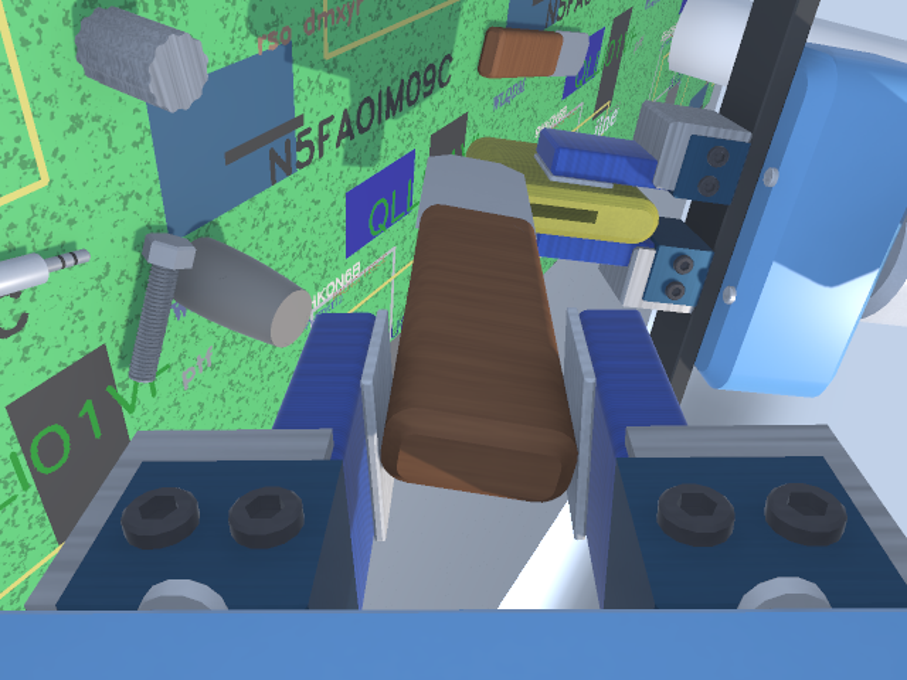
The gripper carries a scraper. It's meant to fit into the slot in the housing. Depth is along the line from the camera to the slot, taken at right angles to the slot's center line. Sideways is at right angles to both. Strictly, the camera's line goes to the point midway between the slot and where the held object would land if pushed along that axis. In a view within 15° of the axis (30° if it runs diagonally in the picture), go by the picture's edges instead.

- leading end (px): (475, 161)
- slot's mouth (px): (552, 212)
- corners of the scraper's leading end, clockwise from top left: (451, 154), (500, 163), (499, 167), (450, 158)
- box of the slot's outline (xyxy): [505, 200, 598, 223]
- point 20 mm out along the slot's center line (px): (571, 241)
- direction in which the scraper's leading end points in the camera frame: [0.02, -0.46, 0.89]
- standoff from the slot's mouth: 1.2 mm
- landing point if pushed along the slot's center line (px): (474, 159)
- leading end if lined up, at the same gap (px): (553, 213)
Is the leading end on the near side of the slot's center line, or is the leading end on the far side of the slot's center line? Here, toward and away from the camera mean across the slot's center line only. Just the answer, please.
near side
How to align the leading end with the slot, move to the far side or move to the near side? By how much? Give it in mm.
22.7 mm to the far side
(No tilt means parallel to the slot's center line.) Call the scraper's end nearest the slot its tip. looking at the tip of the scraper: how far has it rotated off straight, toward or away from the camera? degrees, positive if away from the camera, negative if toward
+5°
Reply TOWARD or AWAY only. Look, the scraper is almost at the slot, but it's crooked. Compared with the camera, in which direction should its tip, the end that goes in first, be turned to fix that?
TOWARD
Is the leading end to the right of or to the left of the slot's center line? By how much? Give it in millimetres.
10.1 mm left
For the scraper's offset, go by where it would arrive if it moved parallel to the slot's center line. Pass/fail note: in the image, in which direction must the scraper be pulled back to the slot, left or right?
Right
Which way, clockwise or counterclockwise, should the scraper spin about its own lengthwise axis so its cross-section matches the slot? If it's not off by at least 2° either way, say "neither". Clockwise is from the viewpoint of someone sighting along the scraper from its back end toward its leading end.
neither
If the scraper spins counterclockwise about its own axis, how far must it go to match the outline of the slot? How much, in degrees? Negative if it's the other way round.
1
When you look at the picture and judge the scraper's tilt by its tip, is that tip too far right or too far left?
The tip is too far right.
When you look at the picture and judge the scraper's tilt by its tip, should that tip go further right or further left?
The tip should go further left.
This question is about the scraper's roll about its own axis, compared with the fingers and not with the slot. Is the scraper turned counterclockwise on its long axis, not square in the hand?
no
